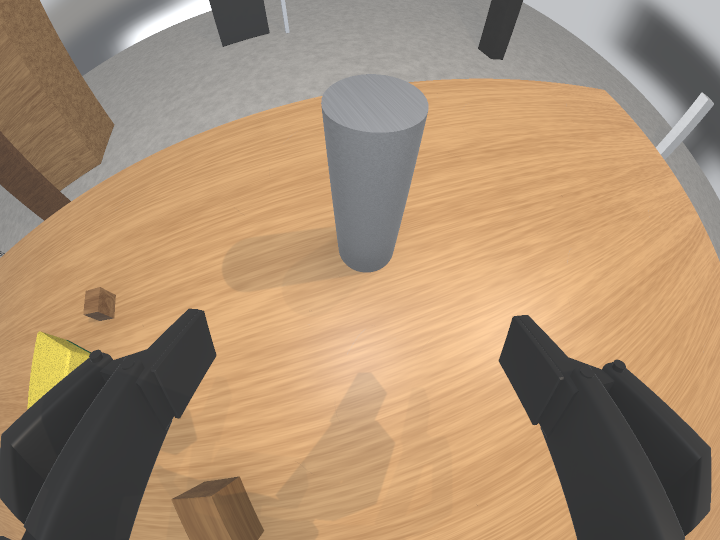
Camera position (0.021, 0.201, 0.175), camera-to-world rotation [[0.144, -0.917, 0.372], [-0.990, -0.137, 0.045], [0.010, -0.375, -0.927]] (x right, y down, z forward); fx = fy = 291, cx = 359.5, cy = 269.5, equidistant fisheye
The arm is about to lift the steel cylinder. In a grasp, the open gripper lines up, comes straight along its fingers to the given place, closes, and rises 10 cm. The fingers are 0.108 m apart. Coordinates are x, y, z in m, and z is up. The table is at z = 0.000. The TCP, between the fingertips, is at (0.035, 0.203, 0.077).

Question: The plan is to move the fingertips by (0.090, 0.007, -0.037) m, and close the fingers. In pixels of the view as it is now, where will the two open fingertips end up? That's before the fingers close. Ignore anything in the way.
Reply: (277, 192) and (458, 196)

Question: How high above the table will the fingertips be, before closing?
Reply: 0.040 m

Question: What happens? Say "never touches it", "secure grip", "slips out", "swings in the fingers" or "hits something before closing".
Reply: secure grip

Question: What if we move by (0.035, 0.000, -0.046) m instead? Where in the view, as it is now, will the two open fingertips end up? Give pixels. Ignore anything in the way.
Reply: (266, 285) and (466, 289)

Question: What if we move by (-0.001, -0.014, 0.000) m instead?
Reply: (244, 343) and (535, 343)

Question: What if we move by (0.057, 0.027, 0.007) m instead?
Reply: (194, 191) and (444, 188)

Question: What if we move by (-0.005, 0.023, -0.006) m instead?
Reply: (169, 336) and (440, 350)

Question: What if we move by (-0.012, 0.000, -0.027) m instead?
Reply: (232, 370) and (475, 375)

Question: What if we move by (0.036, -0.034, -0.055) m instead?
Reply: (330, 299) and (512, 300)

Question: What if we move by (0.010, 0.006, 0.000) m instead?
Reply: (204, 304) and (491, 310)

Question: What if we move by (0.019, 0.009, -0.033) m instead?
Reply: (235, 304) and (458, 309)
